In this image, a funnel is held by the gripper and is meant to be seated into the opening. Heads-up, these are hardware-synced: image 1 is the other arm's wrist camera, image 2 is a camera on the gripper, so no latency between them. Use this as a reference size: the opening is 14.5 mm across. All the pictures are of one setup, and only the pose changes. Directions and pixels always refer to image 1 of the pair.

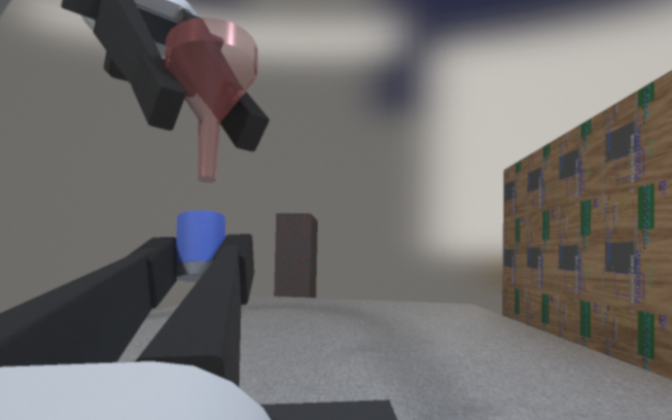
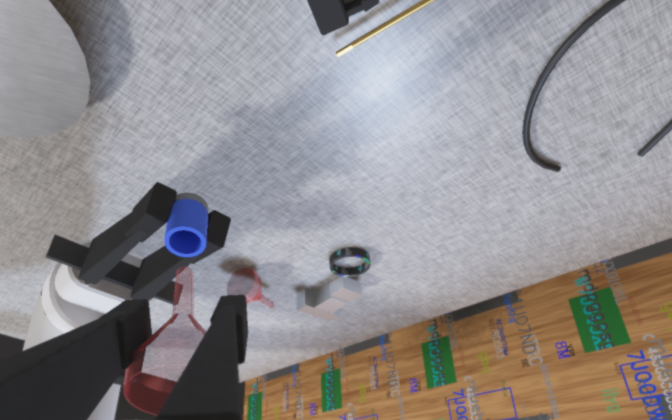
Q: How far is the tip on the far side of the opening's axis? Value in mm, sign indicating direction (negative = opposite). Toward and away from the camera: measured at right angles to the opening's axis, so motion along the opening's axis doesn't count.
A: -4
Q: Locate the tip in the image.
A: [206, 179]
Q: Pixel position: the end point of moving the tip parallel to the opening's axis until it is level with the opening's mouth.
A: [206, 214]

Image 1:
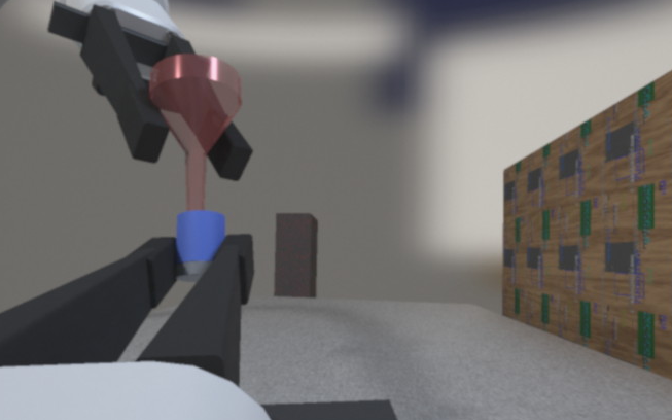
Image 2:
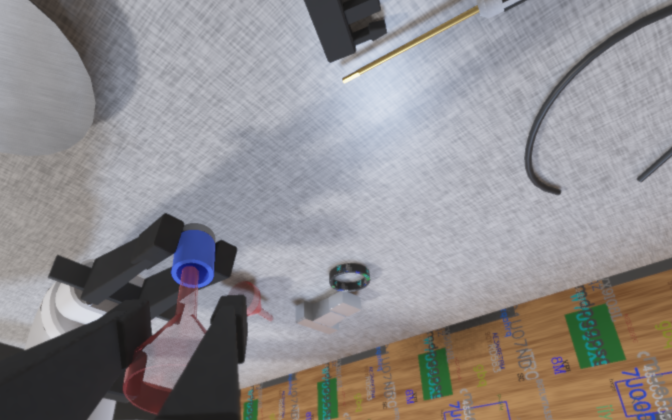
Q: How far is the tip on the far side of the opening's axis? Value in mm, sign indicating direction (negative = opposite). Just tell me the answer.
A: 4
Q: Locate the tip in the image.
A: [195, 213]
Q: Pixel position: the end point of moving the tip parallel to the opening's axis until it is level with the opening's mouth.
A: [195, 220]

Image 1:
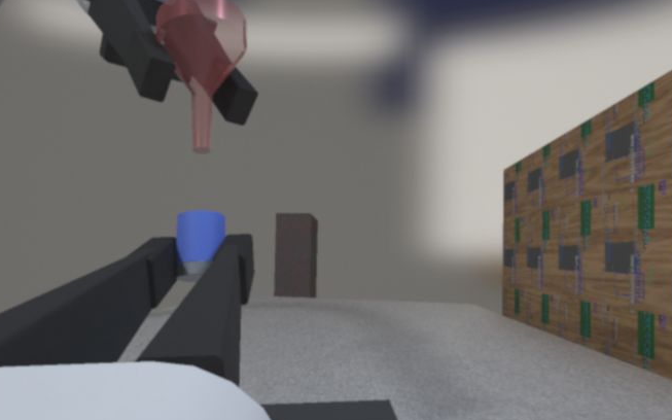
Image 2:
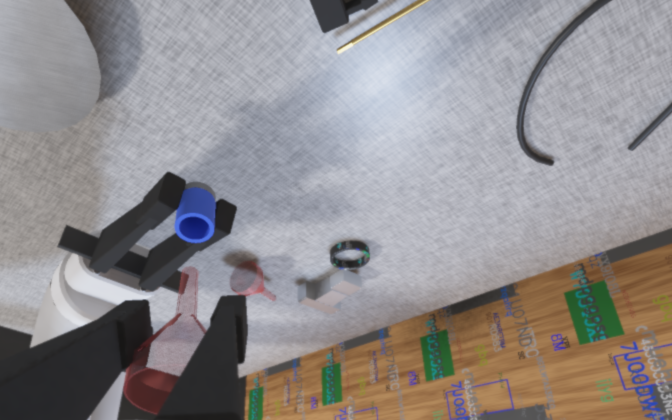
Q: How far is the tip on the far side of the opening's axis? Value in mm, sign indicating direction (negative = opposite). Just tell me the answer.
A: 0
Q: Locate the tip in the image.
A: [201, 150]
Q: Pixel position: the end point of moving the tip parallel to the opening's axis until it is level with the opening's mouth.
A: [201, 217]
